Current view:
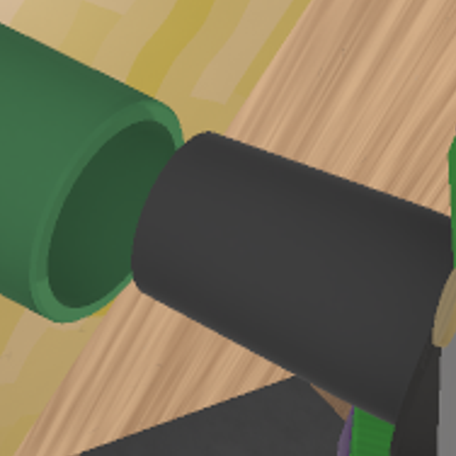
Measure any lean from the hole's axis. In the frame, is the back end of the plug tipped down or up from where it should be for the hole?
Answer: up
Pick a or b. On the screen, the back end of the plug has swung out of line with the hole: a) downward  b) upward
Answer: b
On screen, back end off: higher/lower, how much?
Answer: Higher, 3°
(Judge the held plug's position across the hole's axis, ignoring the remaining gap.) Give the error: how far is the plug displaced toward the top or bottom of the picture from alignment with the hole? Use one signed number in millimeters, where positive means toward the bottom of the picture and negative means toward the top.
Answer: -3 mm
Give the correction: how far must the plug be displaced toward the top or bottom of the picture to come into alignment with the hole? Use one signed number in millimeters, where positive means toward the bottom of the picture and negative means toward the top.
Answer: +3 mm
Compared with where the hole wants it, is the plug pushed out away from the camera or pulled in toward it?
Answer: Pulled in
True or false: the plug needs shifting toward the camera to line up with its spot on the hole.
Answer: False
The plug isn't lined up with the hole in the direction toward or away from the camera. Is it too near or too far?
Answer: Too near
